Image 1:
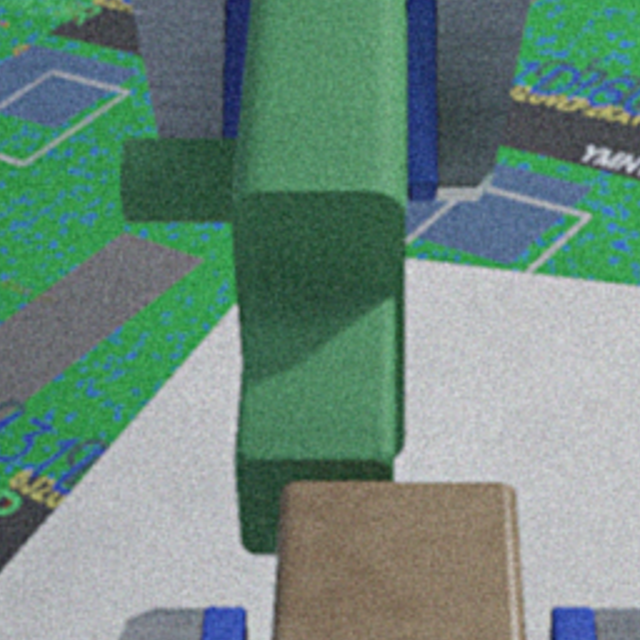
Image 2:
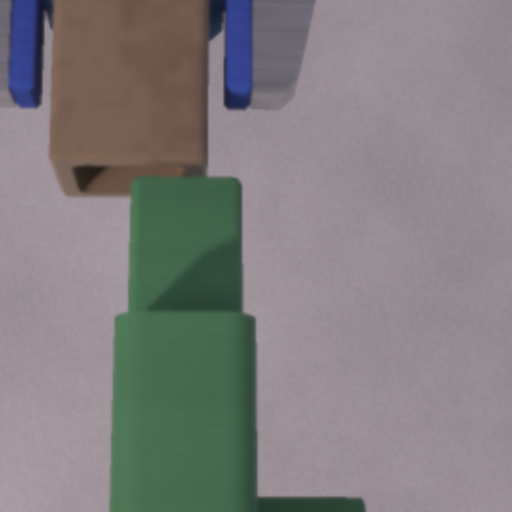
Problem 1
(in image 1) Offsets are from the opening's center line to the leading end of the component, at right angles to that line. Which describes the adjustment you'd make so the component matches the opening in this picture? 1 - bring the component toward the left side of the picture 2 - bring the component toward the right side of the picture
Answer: 2
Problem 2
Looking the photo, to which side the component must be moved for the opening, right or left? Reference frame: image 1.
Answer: Right
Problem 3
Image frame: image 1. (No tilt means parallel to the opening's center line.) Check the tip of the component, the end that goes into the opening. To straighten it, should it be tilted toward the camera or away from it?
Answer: Toward the camera
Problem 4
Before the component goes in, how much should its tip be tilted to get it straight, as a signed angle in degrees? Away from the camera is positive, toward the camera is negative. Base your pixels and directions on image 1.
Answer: -5.8°
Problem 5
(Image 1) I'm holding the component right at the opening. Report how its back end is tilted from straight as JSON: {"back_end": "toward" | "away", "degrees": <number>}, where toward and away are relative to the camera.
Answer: {"back_end": "toward", "degrees": 5.8}
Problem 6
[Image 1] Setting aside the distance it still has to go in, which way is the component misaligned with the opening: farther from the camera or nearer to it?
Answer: Nearer
